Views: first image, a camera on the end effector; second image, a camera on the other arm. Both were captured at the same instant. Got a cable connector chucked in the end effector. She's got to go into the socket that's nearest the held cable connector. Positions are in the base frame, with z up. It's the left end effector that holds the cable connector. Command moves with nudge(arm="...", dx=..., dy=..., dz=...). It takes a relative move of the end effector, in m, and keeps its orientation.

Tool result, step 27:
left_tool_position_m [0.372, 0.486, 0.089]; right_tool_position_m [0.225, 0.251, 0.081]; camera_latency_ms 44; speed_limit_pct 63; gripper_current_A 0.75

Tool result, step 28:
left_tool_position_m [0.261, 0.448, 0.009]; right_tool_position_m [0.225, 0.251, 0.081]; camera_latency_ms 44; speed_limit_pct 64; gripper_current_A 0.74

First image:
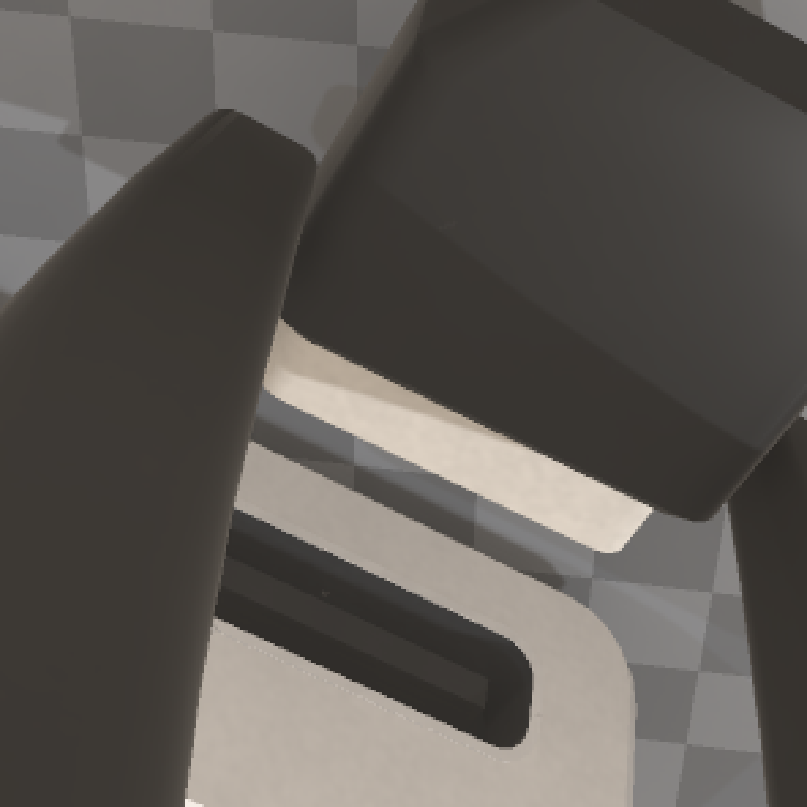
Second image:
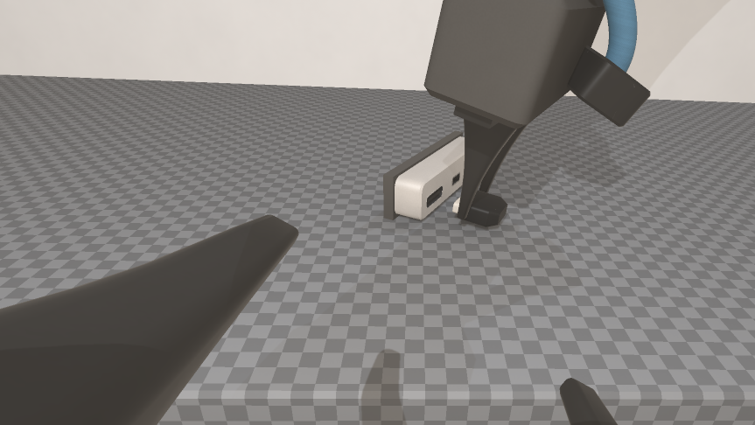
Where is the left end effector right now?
[0.261, 0.448, 0.009]

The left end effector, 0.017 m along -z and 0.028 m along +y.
nudge(arm="left", dx=0.000, dy=0.028, dz=-0.017)

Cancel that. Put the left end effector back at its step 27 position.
nudge(arm="left", dx=0.111, dy=0.038, dz=0.080)
